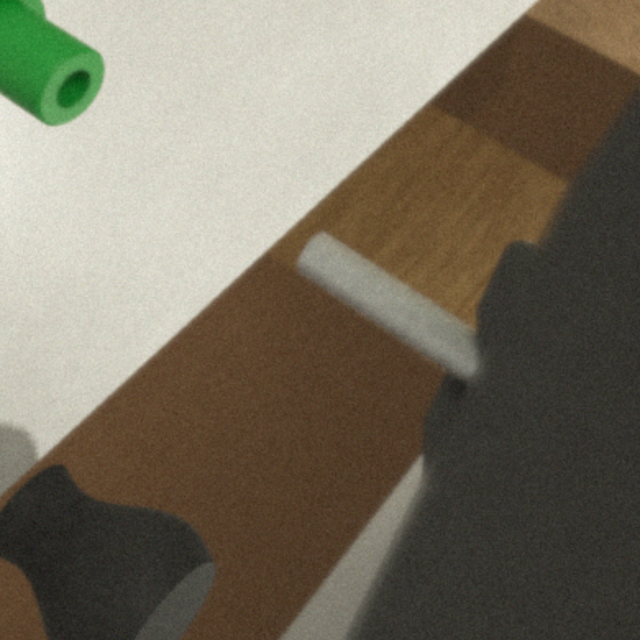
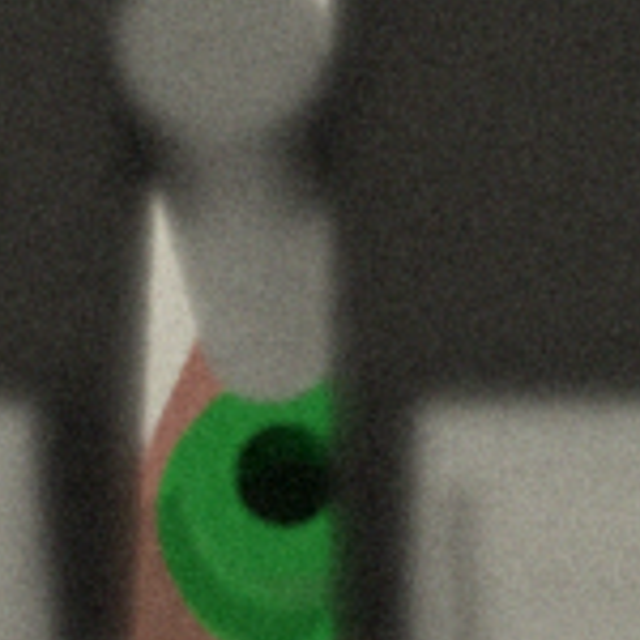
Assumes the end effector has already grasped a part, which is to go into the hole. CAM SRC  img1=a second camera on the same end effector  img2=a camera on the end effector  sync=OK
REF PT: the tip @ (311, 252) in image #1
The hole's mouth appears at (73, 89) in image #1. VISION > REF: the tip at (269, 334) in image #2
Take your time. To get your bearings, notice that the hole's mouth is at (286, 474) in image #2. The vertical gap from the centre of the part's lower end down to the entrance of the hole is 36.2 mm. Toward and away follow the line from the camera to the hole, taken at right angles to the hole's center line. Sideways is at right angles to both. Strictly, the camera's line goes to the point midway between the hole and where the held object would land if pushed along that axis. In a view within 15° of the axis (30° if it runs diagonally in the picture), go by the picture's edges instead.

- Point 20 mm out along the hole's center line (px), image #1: (201, 172)
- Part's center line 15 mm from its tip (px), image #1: (426, 327)
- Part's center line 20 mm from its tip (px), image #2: (247, 195)
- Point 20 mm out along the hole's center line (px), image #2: (273, 399)
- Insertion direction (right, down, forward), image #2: [0.02, 0.27, 0.96]
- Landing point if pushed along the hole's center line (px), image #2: (293, 486)
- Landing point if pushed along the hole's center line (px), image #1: (69, 93)
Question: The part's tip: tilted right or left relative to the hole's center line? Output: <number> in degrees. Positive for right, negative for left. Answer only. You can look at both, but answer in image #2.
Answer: 0.0
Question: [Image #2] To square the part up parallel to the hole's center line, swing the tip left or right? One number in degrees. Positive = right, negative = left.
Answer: 0.0
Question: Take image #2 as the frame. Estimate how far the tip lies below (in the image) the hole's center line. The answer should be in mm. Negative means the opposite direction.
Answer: 0.6
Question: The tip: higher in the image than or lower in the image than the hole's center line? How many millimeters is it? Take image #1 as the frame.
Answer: Lower, 0.7 mm
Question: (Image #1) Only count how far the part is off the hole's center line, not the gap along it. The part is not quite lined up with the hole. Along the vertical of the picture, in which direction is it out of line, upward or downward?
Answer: Downward
